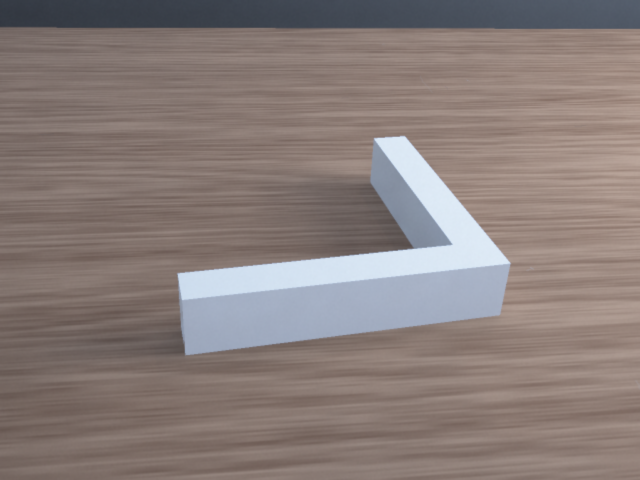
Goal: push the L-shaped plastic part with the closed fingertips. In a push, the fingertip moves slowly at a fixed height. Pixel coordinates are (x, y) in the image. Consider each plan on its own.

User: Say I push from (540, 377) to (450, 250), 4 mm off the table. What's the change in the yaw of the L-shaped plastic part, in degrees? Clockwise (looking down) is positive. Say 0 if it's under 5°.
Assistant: -26

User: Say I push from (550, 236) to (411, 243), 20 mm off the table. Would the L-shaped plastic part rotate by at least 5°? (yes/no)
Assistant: no

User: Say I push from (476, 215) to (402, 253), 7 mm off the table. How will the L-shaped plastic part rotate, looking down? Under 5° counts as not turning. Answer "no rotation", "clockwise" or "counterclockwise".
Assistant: no rotation

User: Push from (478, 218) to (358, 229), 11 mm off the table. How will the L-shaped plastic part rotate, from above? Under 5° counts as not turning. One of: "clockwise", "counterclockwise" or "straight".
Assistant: counterclockwise

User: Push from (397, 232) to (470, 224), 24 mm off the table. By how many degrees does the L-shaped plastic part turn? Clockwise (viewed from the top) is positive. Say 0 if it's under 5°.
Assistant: 0

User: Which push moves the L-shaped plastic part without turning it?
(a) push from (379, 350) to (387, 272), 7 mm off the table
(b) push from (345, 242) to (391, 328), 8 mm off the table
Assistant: (a)

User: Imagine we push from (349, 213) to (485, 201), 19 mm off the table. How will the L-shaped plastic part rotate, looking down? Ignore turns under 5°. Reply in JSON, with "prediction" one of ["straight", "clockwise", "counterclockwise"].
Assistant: {"prediction": "clockwise"}

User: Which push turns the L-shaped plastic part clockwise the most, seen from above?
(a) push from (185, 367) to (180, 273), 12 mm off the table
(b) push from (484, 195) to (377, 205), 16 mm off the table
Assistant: (a)

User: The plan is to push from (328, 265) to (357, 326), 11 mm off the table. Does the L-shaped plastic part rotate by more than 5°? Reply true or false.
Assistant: true
